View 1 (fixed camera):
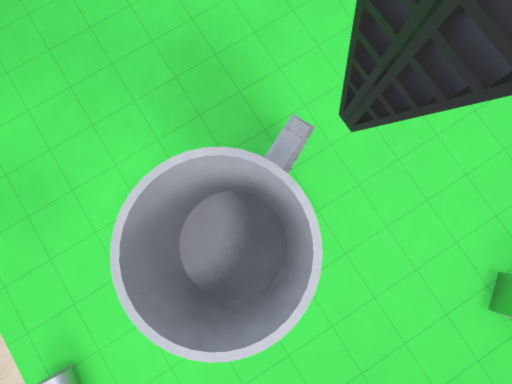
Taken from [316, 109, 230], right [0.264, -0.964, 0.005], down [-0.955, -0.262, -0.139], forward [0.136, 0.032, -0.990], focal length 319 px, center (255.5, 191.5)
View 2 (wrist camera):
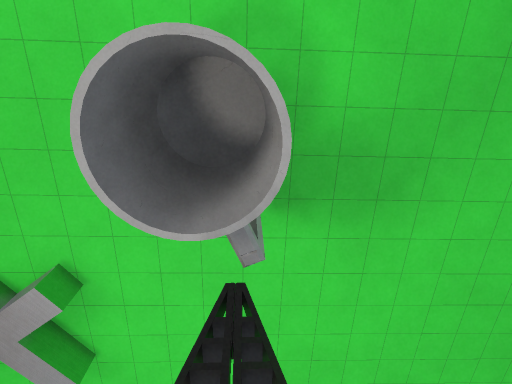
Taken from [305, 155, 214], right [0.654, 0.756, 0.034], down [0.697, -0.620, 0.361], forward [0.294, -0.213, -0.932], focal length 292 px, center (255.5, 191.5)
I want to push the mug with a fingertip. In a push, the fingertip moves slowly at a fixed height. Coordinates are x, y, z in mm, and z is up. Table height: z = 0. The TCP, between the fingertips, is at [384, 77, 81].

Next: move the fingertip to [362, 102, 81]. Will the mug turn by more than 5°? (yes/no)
yes

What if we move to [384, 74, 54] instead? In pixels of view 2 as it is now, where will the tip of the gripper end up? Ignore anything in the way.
[233, 265]

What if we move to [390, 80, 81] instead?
[247, 294]

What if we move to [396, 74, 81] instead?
[246, 305]

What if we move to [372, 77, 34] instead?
[225, 234]
